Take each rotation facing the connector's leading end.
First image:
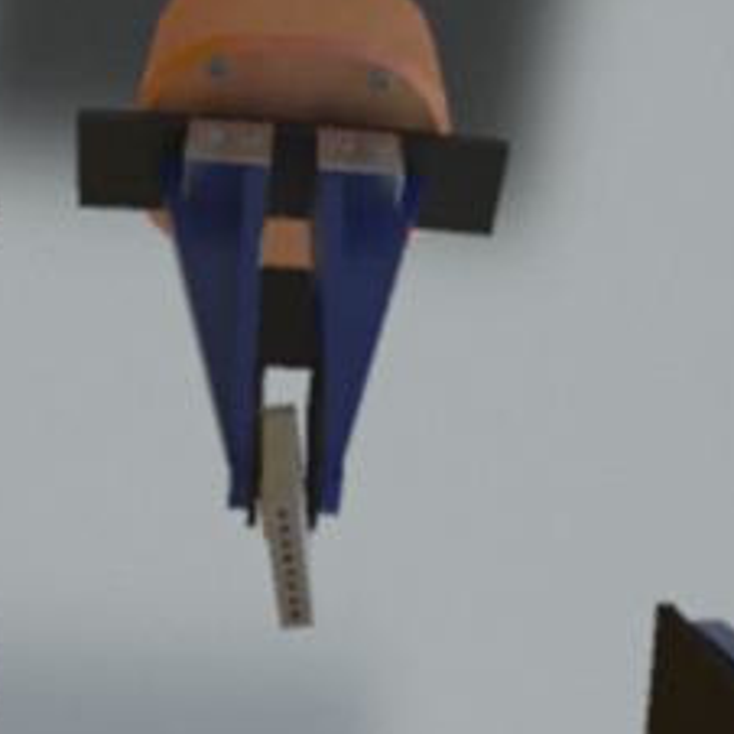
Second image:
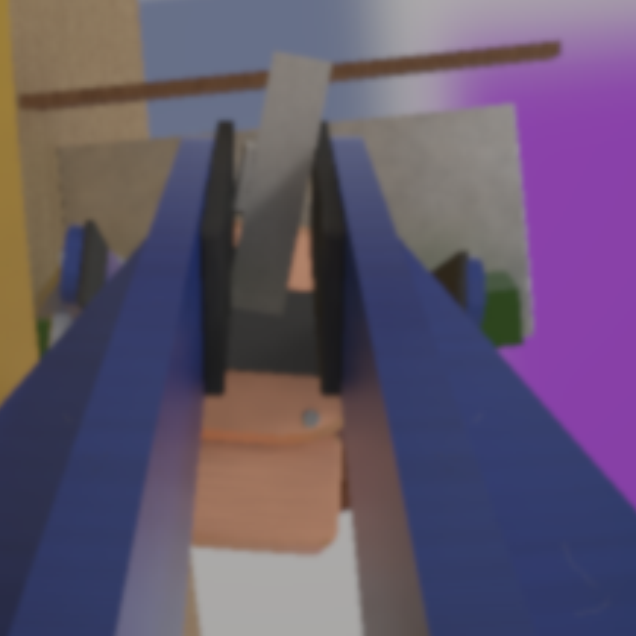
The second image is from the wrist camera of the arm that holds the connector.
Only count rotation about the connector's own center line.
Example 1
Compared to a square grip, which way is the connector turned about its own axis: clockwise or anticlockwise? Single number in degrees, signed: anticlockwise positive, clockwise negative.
+11
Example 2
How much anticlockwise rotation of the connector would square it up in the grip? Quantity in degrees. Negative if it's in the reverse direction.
-11
